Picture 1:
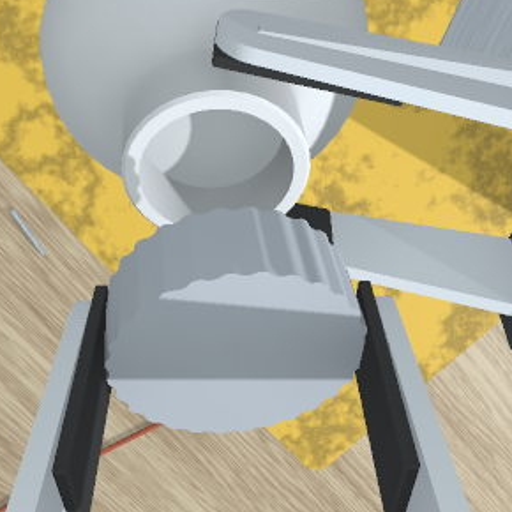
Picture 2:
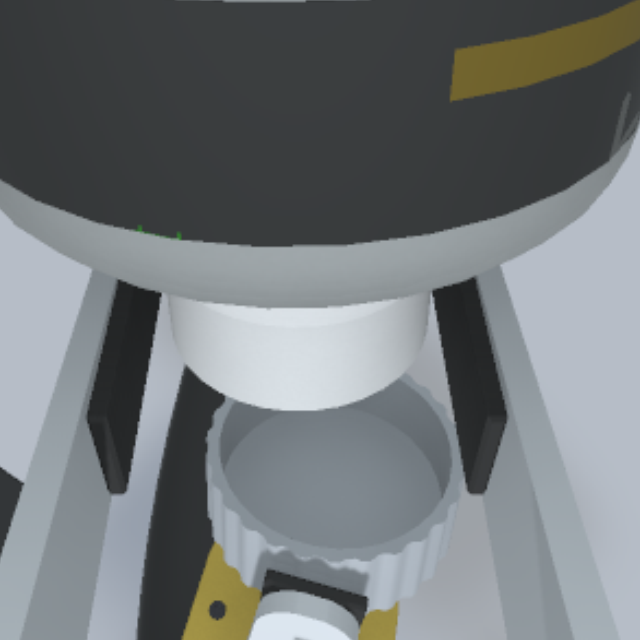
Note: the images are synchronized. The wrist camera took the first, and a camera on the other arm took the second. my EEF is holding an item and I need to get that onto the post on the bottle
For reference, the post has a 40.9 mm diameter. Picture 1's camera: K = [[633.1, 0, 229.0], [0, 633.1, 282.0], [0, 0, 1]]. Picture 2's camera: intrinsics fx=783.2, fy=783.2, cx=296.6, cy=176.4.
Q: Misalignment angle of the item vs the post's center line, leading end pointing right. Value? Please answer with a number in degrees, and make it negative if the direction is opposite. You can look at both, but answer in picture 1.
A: -3
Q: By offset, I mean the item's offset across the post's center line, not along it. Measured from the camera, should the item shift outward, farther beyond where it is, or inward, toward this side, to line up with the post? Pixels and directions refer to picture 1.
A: Inward
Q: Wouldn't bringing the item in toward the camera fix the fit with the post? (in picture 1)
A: Yes
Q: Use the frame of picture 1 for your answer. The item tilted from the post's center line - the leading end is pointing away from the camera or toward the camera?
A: away
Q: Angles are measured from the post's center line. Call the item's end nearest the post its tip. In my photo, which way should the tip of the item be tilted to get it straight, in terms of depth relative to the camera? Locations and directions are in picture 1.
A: Toward the camera
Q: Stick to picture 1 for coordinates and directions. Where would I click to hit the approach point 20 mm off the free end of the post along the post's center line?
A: (222, 241)
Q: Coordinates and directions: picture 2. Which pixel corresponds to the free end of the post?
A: (299, 314)
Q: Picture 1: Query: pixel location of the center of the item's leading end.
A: (228, 300)
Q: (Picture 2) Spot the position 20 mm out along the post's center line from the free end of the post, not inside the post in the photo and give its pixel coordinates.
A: (300, 398)
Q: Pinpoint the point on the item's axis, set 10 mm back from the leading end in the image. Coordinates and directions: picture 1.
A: (234, 340)
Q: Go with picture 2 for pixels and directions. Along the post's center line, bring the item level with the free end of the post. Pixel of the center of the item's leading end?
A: (337, 321)
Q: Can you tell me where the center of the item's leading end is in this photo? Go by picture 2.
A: (335, 442)
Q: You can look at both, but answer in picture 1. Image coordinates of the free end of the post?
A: (216, 176)
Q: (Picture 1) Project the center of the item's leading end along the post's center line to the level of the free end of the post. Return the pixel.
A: (219, 198)
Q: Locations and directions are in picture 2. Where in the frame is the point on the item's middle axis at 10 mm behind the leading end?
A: (332, 479)
